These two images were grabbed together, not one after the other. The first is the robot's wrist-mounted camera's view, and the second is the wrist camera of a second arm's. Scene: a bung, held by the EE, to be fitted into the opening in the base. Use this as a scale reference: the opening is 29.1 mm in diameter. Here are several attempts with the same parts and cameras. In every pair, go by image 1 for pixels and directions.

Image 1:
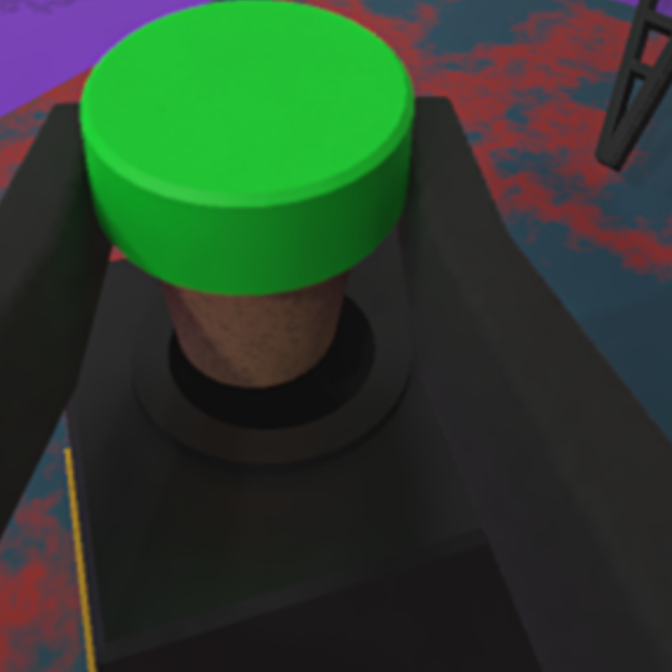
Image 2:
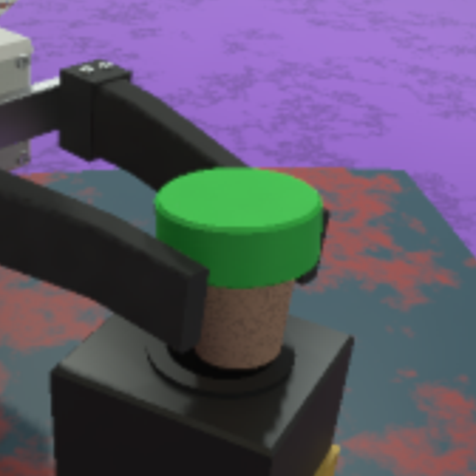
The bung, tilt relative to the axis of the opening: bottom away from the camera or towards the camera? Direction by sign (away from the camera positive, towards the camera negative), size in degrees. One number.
6
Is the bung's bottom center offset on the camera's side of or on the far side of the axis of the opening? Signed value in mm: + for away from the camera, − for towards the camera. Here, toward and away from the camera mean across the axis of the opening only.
3.7
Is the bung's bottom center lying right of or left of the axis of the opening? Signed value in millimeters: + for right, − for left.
-2.0
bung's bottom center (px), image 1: (257, 319)
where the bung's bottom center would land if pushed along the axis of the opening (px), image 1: (257, 326)
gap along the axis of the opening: 1.3 mm

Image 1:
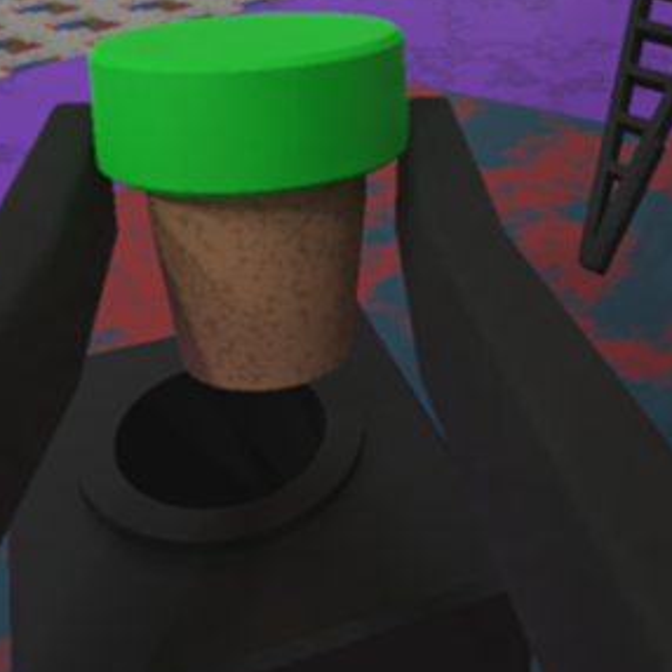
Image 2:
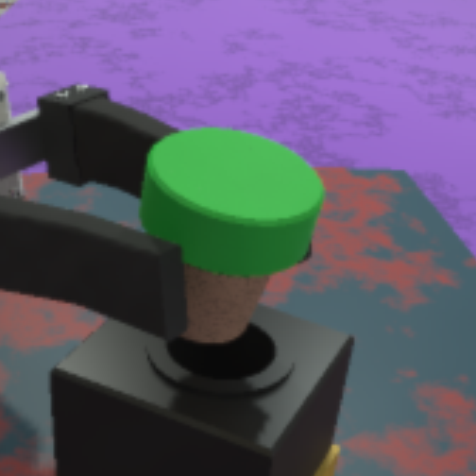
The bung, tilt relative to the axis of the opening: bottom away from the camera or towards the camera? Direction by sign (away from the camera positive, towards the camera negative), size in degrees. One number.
-10
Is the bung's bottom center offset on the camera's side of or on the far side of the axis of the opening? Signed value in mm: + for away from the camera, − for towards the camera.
-1.8
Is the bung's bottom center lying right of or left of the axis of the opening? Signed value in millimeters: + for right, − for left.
7.1
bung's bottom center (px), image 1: (267, 346)
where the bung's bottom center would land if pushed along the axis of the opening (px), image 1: (273, 429)
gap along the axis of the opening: 13.3 mm
